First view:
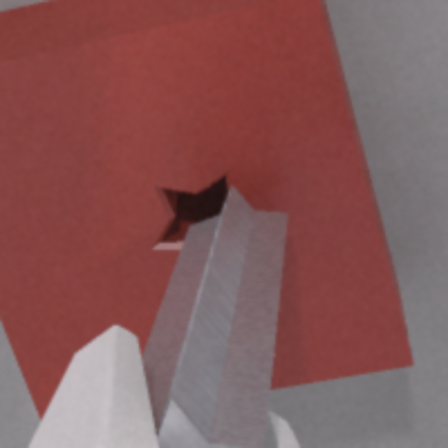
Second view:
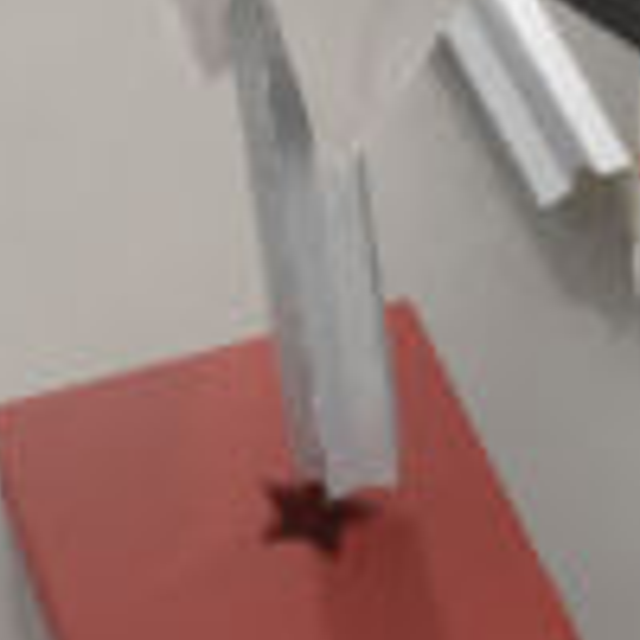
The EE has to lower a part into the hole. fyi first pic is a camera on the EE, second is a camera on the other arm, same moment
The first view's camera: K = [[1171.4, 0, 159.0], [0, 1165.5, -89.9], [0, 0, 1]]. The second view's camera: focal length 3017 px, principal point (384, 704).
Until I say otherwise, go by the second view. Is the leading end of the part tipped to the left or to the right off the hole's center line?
right
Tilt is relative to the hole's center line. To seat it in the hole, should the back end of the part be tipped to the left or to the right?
right
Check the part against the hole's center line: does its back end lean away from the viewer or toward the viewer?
away
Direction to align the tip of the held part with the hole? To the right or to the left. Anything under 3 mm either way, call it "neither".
left
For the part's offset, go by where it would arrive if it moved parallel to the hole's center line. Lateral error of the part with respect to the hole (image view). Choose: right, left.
Right
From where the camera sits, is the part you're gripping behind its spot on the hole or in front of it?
Behind
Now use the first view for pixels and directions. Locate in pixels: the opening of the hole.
(205, 222)
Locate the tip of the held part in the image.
(241, 235)
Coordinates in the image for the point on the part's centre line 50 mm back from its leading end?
(200, 422)
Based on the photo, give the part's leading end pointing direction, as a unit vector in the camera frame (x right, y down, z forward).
[0.14, -0.05, 0.99]
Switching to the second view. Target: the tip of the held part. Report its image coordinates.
(353, 471)
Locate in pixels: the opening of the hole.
(314, 510)
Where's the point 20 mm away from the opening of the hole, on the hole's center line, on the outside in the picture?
(306, 388)
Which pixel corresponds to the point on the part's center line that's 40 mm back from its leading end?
(307, 148)
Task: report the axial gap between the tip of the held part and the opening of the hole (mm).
4.5 mm
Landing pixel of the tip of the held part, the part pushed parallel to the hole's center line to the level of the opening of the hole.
(355, 498)
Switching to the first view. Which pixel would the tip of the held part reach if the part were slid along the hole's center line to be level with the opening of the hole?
(241, 214)
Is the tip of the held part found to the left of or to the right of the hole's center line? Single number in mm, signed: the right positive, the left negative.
4.7
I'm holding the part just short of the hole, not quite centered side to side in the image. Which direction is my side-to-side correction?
Leftward.
